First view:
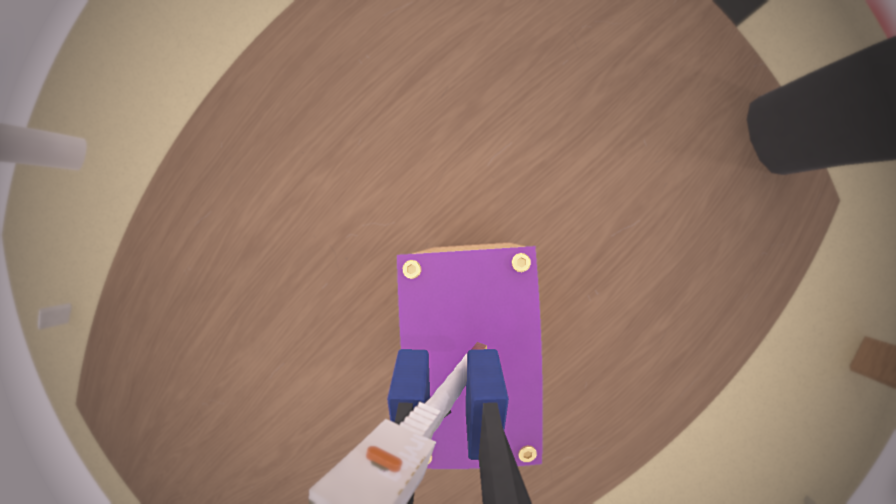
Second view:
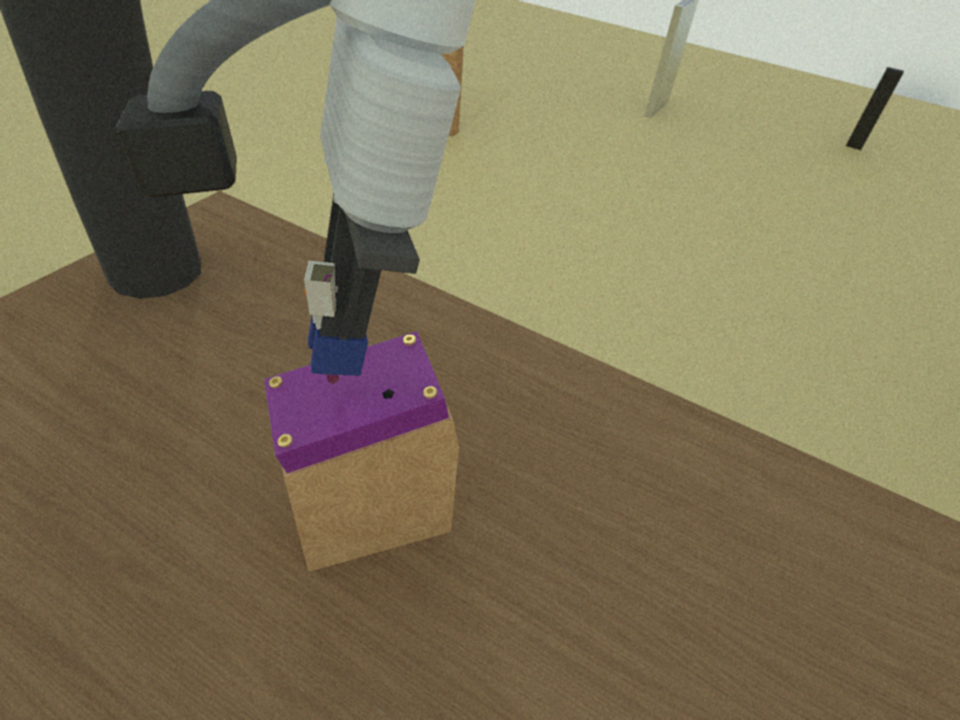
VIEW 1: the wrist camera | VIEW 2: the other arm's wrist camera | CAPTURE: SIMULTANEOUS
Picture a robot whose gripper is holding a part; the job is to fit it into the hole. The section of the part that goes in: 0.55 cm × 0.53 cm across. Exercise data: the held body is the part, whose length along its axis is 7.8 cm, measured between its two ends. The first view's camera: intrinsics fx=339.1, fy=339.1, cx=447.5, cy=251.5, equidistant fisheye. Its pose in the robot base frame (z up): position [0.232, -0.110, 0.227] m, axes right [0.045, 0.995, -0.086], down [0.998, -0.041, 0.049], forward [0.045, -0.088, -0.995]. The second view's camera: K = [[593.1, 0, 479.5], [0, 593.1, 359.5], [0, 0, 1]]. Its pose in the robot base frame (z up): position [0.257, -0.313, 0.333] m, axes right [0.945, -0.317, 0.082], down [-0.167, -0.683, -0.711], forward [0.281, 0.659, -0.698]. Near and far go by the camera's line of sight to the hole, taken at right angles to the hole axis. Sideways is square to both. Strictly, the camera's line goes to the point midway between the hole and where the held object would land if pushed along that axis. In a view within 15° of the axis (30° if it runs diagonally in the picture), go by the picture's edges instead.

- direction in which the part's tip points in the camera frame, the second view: [-0.14, 0.54, 0.83]
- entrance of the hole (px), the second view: (388, 394)
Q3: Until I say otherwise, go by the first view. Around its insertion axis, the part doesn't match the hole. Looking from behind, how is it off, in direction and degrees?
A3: Clockwise by 21°
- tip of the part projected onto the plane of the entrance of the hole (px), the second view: (336, 388)
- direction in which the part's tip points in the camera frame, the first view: [0.31, -0.05, 0.95]
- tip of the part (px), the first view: (480, 349)
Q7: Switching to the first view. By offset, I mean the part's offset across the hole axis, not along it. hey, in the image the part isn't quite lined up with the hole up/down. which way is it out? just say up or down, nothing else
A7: up
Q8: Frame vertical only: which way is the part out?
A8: Toward the top
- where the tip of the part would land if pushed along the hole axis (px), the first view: (480, 346)
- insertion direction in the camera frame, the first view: [0.10, 0.13, 0.99]
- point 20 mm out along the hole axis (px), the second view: (379, 366)
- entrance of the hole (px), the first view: (442, 410)
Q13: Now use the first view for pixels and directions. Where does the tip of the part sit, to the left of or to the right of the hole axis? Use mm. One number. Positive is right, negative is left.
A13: 13.0
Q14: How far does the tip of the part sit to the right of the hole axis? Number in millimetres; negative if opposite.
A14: 13.0
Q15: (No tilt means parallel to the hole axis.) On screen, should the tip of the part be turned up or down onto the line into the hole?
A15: down
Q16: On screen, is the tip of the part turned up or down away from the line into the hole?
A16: up
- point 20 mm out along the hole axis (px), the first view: (434, 430)
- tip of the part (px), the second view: (333, 379)
